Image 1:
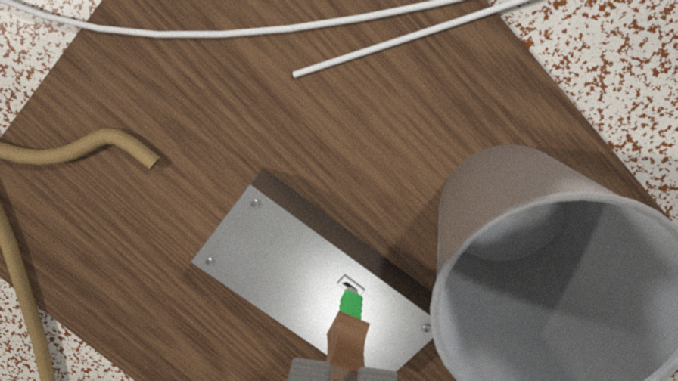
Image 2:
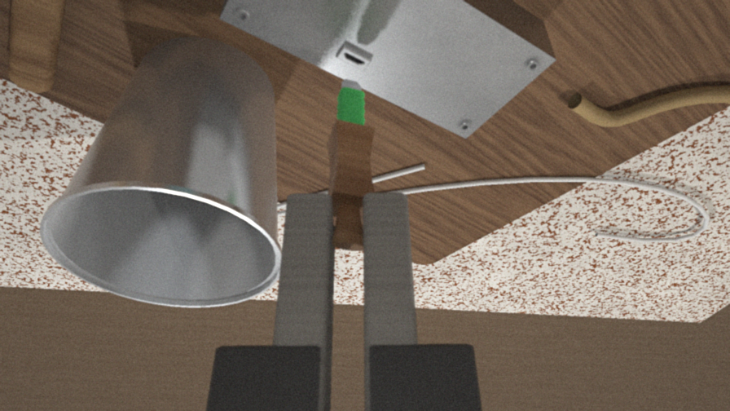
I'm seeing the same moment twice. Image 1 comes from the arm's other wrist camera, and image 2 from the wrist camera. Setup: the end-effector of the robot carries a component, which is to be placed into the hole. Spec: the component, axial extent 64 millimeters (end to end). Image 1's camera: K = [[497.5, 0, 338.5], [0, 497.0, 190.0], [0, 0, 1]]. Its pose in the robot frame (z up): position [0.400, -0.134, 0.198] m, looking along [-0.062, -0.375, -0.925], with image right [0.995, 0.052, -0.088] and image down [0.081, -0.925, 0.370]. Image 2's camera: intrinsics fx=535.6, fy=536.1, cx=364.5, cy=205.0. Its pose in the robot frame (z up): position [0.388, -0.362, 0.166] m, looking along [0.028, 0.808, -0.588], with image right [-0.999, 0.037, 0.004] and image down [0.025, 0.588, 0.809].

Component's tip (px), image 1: (352, 288)
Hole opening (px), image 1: (350, 287)
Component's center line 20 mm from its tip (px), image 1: (349, 319)
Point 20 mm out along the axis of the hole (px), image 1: (347, 316)
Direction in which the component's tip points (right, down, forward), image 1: [0.09, -0.38, 0.92]
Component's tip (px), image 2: (351, 80)
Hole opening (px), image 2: (353, 59)
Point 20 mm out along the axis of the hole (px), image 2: (353, 101)
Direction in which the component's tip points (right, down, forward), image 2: [-0.01, -0.80, 0.60]
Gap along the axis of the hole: 6.2 mm
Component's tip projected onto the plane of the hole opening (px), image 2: (351, 68)
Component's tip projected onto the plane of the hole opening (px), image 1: (353, 280)
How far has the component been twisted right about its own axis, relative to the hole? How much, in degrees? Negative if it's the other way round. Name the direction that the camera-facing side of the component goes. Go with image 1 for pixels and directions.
-15
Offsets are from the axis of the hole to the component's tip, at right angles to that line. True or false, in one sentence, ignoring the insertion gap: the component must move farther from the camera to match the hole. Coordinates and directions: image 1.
True, it must move farther from the camera.
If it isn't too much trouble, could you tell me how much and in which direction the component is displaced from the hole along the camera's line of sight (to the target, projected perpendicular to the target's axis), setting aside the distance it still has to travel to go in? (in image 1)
3.7 mm toward the camera
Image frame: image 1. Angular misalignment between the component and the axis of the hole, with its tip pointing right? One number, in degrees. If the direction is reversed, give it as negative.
0
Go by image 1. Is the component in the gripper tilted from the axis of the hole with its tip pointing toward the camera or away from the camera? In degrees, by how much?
Toward, 1°
